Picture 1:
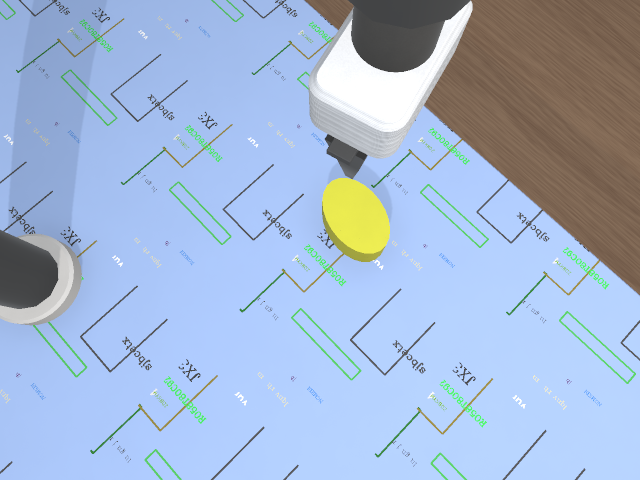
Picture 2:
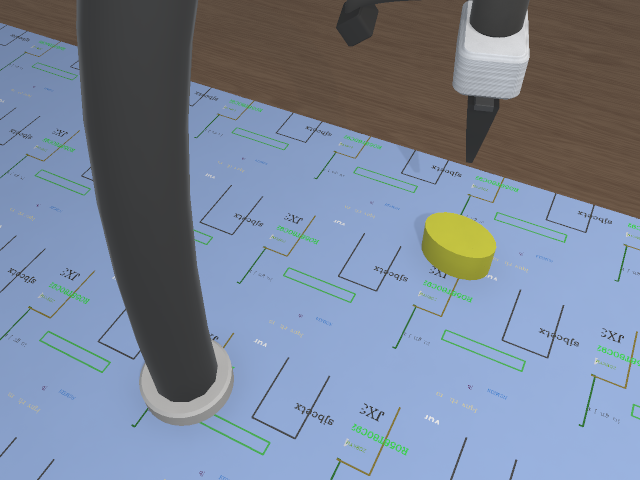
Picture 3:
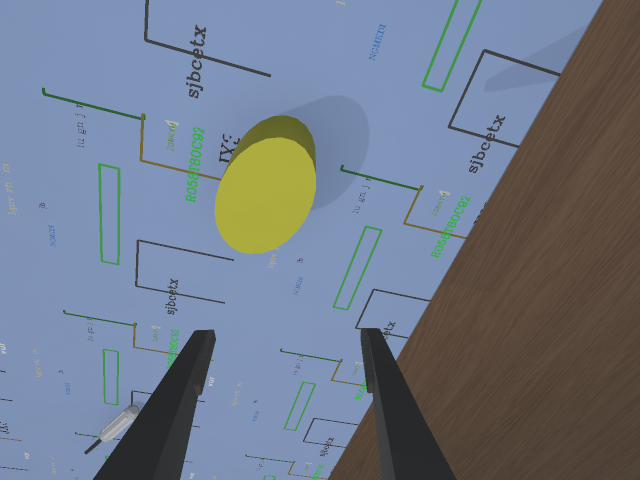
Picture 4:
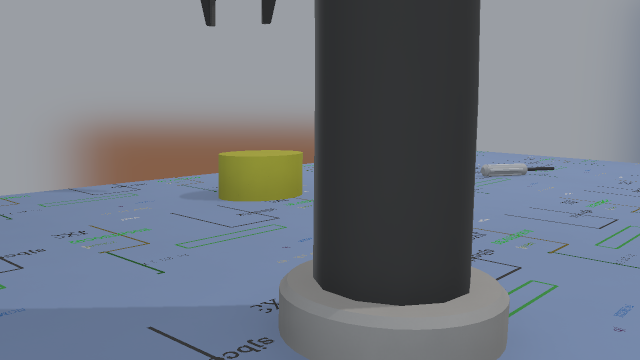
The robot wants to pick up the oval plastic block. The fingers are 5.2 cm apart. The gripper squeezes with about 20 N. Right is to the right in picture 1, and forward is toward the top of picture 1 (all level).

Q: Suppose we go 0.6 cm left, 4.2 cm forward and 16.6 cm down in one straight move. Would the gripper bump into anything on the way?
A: Yes.
